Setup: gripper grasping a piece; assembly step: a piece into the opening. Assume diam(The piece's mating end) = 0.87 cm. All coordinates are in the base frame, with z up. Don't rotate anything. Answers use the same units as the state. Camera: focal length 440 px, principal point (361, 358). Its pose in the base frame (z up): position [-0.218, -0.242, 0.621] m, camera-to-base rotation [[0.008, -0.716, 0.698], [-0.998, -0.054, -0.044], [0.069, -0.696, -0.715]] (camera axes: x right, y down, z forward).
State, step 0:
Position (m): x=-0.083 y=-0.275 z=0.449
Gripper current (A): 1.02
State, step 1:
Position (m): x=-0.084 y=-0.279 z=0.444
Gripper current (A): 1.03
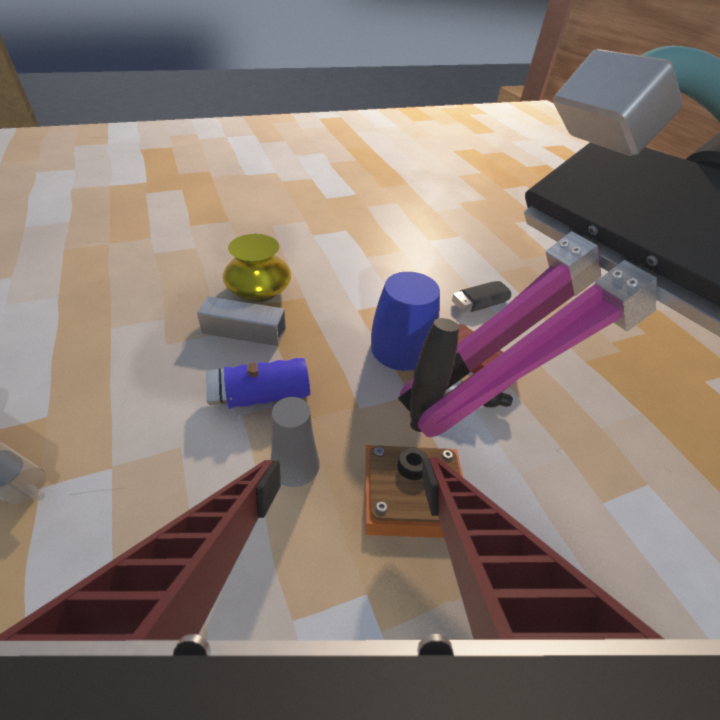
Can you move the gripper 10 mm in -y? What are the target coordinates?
x=-0.084 y=-0.289 z=0.444

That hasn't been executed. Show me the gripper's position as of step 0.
x=-0.083 y=-0.275 z=0.449

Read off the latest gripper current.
1.03 A

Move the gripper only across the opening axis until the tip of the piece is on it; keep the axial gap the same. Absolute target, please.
x=-0.085 y=-0.281 z=0.444
